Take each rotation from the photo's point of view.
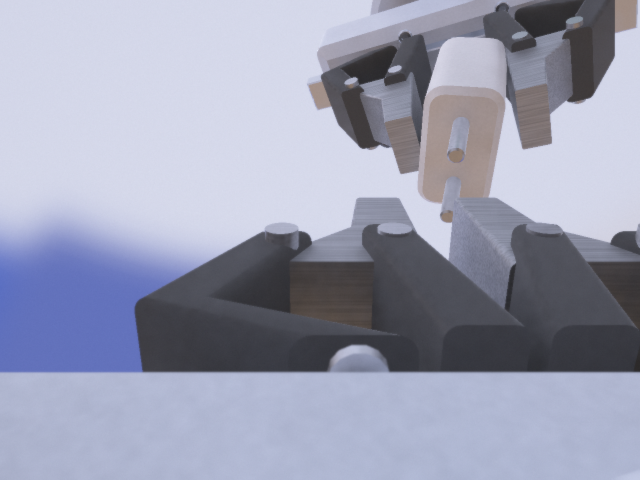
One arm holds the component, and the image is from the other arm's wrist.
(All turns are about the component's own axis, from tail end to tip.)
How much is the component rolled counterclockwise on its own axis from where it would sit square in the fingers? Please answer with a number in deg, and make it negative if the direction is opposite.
-17
